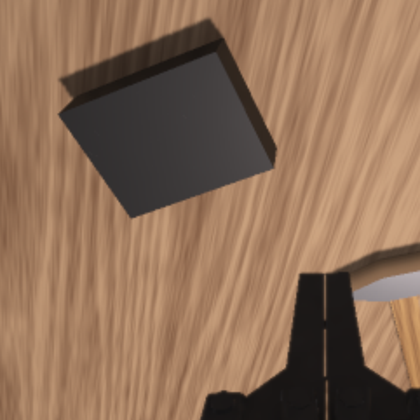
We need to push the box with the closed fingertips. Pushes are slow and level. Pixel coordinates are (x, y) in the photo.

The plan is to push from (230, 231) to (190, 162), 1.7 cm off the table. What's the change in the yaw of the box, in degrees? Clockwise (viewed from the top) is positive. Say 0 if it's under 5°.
0
